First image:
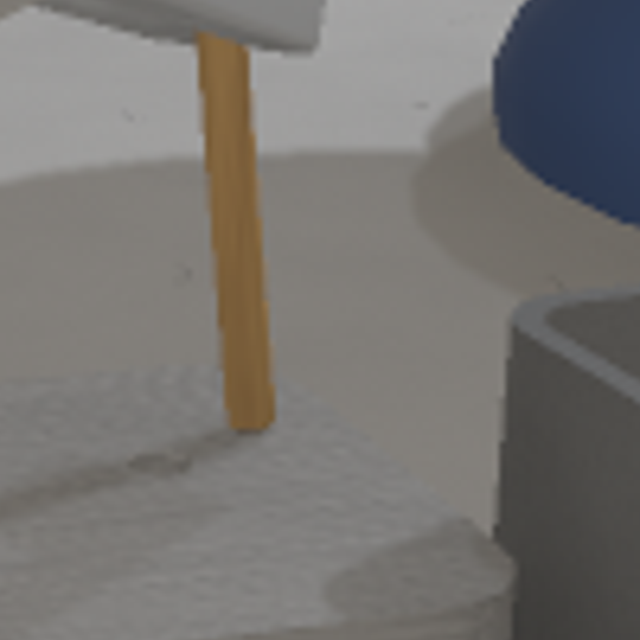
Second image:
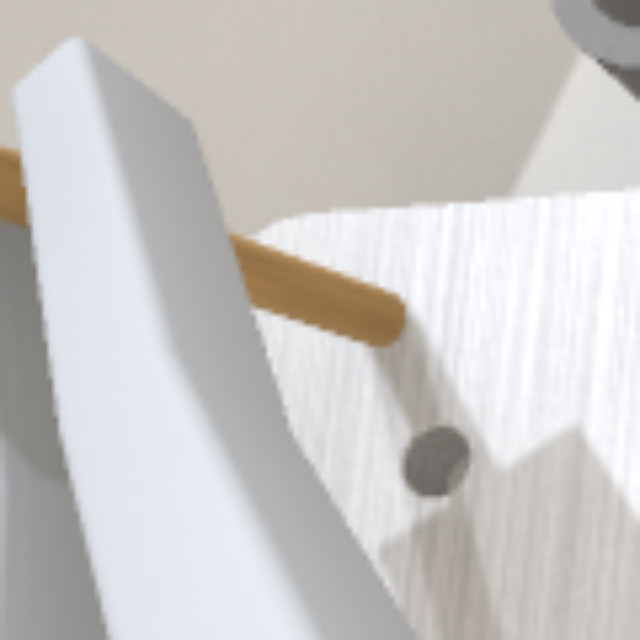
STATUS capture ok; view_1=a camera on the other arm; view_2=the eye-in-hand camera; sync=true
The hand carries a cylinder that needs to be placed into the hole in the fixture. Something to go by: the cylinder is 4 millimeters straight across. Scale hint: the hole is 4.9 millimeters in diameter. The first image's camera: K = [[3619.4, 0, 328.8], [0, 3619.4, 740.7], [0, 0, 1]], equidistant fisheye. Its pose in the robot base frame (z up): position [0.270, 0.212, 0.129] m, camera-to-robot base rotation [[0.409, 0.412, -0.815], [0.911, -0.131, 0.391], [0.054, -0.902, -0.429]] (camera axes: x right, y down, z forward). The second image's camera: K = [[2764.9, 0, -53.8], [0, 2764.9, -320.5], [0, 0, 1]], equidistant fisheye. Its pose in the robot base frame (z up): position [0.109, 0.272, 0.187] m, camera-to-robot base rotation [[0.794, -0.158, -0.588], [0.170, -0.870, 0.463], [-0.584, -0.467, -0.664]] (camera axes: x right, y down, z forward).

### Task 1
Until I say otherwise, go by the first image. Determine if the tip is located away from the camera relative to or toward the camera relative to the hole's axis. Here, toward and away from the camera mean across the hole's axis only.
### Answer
Away
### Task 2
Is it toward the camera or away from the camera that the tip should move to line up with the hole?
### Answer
Toward
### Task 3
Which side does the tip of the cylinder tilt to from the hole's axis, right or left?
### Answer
Right
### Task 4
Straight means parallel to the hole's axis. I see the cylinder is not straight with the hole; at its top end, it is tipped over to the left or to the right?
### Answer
It is tipped to the left.
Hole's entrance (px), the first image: (159, 463)
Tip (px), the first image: (251, 424)
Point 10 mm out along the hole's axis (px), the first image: (164, 344)
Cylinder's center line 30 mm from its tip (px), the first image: (223, 68)
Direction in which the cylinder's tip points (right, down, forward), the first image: [0.07, 0.90, 0.43]
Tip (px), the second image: (384, 320)
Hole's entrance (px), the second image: (435, 461)
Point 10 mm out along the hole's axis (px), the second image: (365, 422)
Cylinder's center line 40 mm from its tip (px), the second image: (26, 192)
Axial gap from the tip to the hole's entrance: 0 mm
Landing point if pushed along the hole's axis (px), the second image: (386, 321)
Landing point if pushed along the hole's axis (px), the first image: (251, 428)
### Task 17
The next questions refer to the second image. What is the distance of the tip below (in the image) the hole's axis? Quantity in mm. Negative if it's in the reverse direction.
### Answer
-6
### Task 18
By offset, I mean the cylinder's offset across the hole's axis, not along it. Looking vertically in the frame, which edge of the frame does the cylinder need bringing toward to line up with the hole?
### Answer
The bottom edge
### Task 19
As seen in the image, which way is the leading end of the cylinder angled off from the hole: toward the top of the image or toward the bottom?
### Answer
top
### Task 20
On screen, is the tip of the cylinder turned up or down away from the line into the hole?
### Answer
up
